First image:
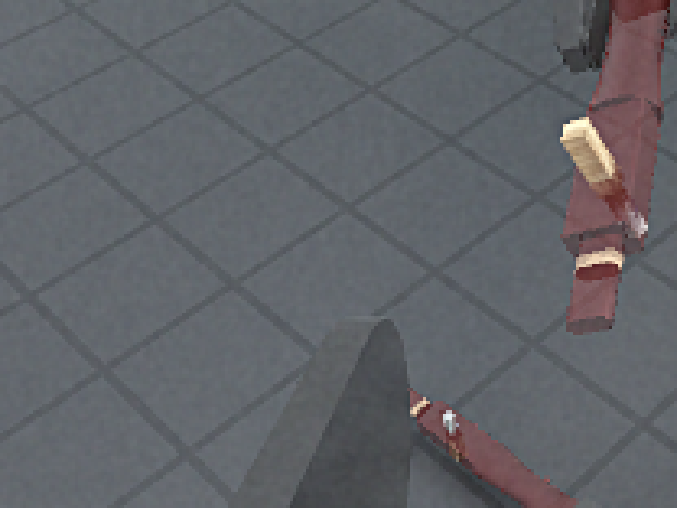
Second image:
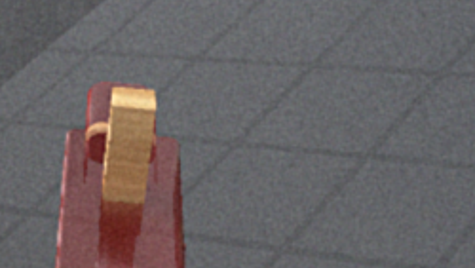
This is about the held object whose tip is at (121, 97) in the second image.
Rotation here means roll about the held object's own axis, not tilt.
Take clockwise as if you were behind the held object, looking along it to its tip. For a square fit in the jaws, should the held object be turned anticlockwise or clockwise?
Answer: anticlockwise
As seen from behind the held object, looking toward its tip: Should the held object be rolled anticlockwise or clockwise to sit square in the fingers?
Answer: anticlockwise
